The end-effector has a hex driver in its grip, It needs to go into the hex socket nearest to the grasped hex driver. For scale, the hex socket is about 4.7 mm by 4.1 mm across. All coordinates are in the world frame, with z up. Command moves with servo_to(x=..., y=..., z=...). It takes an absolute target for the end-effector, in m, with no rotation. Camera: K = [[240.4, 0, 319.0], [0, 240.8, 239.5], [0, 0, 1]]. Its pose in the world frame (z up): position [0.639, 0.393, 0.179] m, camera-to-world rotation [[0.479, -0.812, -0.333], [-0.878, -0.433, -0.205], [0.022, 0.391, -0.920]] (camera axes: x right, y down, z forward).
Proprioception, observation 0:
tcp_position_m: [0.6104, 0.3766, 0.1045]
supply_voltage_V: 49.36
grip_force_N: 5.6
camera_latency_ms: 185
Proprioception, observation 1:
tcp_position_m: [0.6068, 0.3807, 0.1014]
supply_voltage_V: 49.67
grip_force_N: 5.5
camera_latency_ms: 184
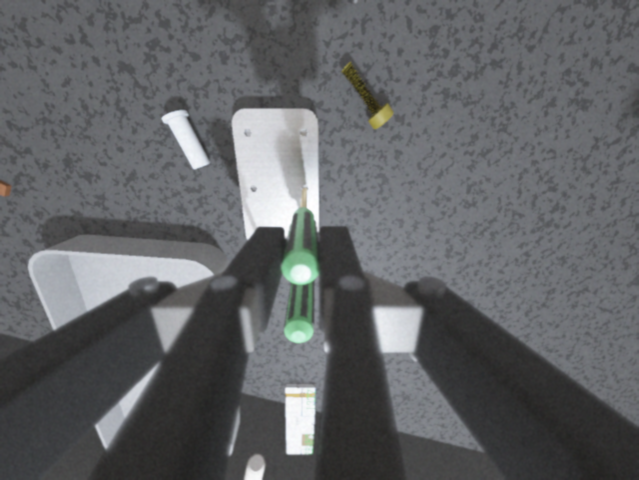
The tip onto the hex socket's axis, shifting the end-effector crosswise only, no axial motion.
servo_to(x=0.6068, y=0.3807, z=0.1014)
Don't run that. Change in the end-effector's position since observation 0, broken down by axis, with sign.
[-0.0036, 0.0041, -0.0031]
